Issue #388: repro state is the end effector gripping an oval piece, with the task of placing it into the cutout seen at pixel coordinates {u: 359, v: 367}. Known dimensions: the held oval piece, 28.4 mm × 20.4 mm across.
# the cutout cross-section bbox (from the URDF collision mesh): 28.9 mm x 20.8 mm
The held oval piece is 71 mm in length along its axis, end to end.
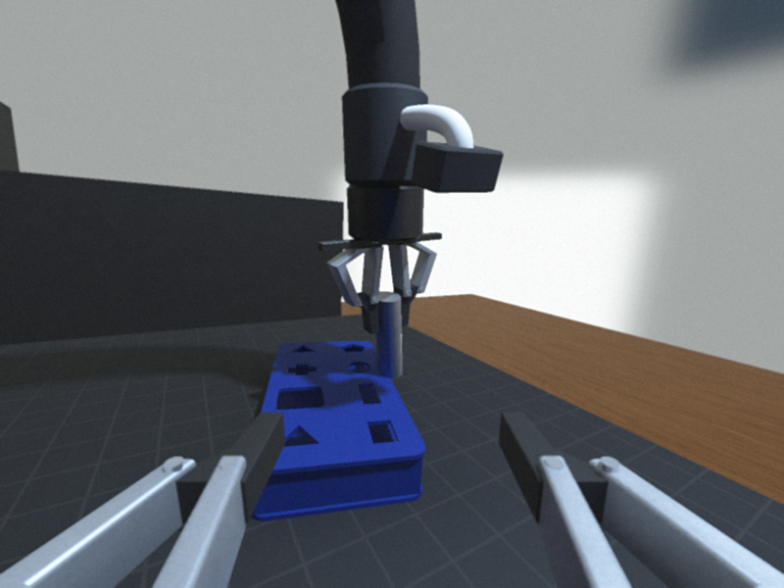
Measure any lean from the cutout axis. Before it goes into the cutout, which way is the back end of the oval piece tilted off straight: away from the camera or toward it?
The back end is tilted 10° toward the camera.
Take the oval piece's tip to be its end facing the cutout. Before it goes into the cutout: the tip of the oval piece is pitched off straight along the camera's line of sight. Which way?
Away from the lens
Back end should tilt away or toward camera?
away
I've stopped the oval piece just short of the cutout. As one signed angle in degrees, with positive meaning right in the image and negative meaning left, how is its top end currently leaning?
-5°
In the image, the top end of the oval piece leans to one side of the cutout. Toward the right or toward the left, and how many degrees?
Toward the left, 5°
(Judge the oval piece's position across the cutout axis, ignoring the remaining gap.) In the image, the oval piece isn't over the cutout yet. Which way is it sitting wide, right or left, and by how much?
Right, 27 mm
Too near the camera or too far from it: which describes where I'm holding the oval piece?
Too near the camera.
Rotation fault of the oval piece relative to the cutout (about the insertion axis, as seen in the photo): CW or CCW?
CCW
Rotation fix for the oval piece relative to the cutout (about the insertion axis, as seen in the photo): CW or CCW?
CW
